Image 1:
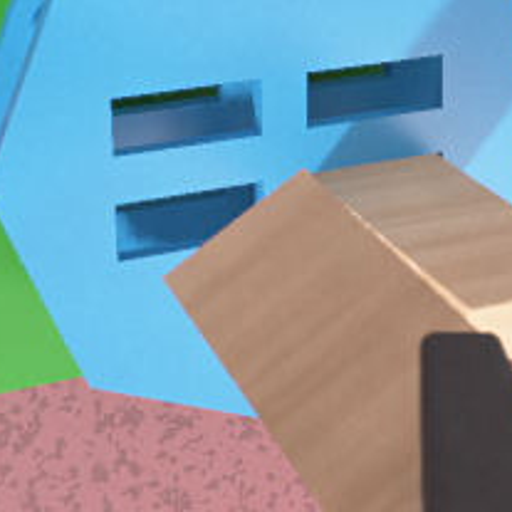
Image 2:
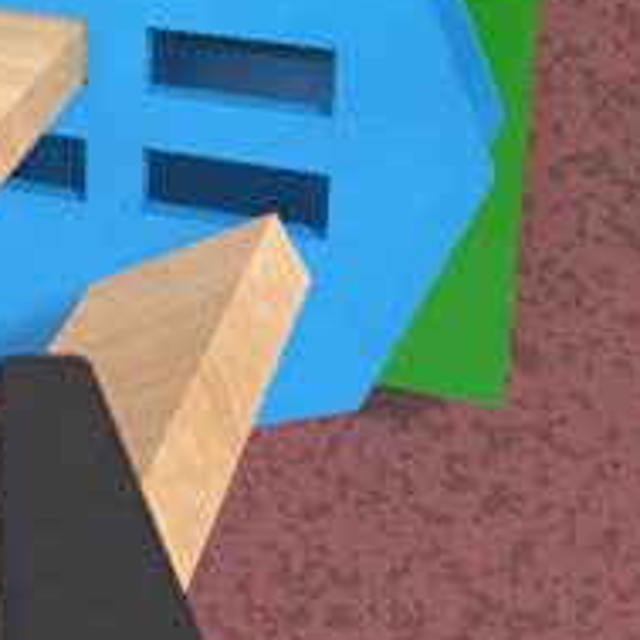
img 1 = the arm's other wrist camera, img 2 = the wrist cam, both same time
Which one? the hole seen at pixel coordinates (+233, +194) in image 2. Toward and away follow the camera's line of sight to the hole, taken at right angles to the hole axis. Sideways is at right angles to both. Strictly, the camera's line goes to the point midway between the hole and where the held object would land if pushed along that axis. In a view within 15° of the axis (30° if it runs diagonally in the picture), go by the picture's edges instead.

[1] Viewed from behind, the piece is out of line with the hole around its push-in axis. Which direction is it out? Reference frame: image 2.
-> Counterclockwise

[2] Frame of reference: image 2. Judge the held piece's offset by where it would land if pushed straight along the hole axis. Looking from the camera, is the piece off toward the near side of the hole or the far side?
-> Near side

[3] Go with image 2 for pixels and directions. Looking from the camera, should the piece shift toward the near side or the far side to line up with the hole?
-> Far side

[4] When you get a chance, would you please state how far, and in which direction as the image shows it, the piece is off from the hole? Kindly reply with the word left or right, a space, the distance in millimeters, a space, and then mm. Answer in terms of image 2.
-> right 1 mm

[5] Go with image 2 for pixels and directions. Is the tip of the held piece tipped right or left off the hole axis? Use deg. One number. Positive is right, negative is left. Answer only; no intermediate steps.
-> 0.9

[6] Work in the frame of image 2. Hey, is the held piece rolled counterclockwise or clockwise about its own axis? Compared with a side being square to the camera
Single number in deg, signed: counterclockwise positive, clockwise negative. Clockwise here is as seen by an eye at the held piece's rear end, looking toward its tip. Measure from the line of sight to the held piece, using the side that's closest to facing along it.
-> -35.8
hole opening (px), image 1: (188, 117)
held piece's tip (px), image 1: (247, 243)
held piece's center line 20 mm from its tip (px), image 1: (327, 334)
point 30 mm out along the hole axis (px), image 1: (282, 204)
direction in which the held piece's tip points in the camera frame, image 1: [-0.39, -0.20, 0.90]
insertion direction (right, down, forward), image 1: [-0.39, -0.16, 0.91]
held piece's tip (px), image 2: (199, 280)
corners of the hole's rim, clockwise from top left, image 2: (142, 147), (330, 175), (326, 242), (141, 212)
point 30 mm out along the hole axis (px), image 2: (158, 341)
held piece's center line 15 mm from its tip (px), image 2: (154, 363)
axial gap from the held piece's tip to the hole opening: 27 mm
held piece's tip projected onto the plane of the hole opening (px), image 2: (262, 154)
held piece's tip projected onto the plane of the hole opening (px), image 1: (168, 158)
